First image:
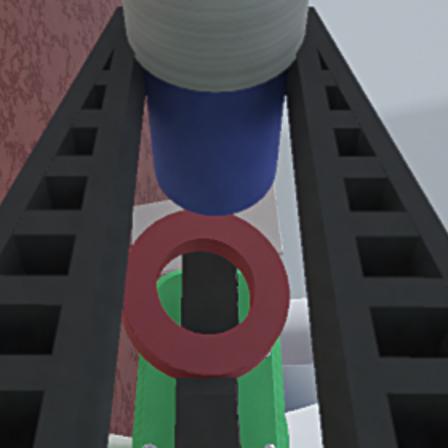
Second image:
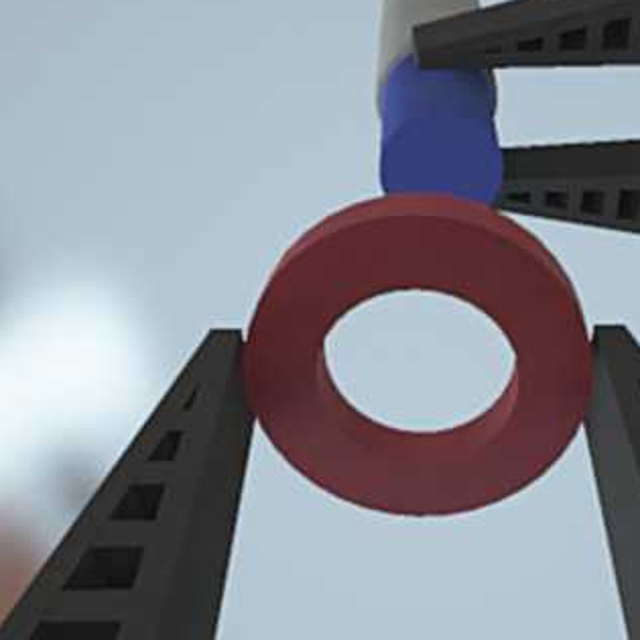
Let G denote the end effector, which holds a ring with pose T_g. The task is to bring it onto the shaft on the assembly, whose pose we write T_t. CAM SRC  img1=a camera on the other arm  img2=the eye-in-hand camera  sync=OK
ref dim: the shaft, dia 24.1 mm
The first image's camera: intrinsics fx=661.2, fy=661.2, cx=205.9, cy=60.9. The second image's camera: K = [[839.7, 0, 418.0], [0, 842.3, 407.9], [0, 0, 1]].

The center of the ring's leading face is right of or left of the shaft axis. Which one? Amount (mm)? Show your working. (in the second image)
Leading end at x=419, y=352, shaft at x=440, y=172
Gap along the axis ≈ 59.7 mm
Pushed straight on, it lands at x=417, y=161
Its miss has a component of 23.2 px left
Scale that way ≈ 5.21 px/mm
Offset = 23.2 / 5.21 = 4.5 mm
=> 4.5 mm left
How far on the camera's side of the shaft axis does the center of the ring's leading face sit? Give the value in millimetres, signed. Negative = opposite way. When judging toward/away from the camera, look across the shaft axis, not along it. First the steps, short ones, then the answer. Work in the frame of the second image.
The second image: leading end at x=419, y=352, shaft at x=440, y=172
The first image: leading end at x=206, y=284, shaft at x=215, y=162
Let g be the gap along the axis, d the offset away from the second image's camera, and s the offset to the right in the second image
s ≈ -4.4 mm
In the second image it looks 23.6 mm out along the axis: 0.43 g + 0.9 d + 0.03 s = 23.6
In the first image it looks 31.7 mm out along the axis: 0.59 g + 0.03 d + 0.81 s = 31.7
Solving: g = 59.9 mm, d = -2.2 mm
=> 2.2
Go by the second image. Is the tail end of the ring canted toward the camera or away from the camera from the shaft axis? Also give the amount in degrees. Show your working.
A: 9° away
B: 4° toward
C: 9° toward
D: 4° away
If it were straight, the ring would be seen about 38° from end-on
It's seen about 29° from end-on
Its tail end leans 38 - 29 = 9° toward the camera, so its leading end points away from the camera
=> C
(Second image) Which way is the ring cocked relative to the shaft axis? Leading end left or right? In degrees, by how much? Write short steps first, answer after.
Leading end at x=419, y=352
10 mm back along its center line: x=416, y=391
If it were straight, that would be at x=420, y=400
The difference has a component of 3.8 px left
At about 7.79 px/mm, that's 3.8 / 7.79 = 0.5 mm
Its tail end leans asin(0.5 / 10) = 3° that way, so its leading end points right
=> 3° right
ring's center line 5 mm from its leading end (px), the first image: x=204, y=291
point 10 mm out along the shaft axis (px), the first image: x=215, y=191
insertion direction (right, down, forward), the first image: [-0.01, -0.71, -0.71]
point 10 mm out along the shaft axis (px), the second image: x=442, y=197
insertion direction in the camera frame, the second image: [-0.01, -0.66, 0.75]
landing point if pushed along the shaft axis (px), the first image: x=203, y=144
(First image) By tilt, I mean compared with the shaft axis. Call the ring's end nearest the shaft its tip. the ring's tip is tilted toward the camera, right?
yes
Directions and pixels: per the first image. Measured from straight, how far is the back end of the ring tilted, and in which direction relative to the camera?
3°, away from the camera
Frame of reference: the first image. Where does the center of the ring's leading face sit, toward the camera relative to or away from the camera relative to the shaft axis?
away
